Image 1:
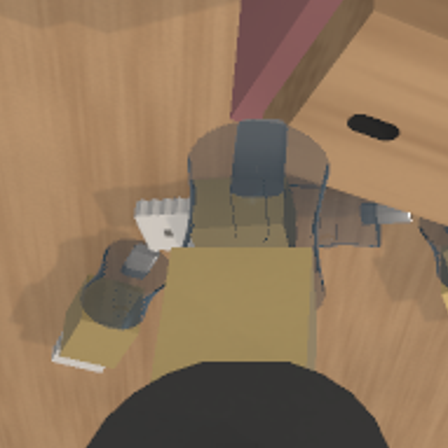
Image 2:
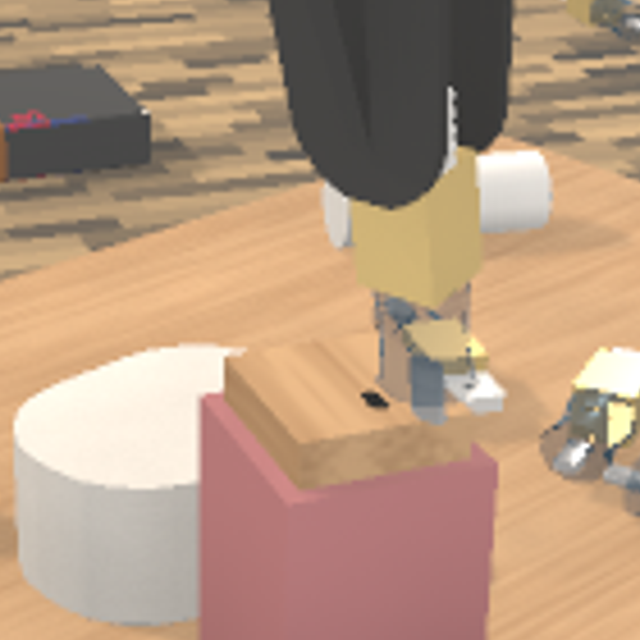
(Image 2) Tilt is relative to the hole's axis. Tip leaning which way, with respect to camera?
Away from the camera.

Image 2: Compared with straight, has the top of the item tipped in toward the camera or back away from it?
It has tipped 7.7 degrees in toward the camera.

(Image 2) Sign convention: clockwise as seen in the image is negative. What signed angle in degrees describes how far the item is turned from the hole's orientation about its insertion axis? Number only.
28.4

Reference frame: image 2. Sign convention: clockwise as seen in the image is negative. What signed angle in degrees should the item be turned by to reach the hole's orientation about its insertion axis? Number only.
-28.4

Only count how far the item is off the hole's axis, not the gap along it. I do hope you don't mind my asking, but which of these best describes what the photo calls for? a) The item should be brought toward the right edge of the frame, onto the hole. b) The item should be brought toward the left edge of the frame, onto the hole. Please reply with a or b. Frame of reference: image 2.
b

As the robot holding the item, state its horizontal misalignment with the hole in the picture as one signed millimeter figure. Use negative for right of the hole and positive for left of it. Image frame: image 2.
-7.8 mm

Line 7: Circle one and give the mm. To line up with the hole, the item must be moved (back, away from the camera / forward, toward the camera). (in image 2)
Back, away from the camera, 8.8 mm

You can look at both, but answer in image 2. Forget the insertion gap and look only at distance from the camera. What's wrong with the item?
Too close to the camera.

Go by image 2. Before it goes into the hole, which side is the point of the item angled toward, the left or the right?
It's angled toward the right.
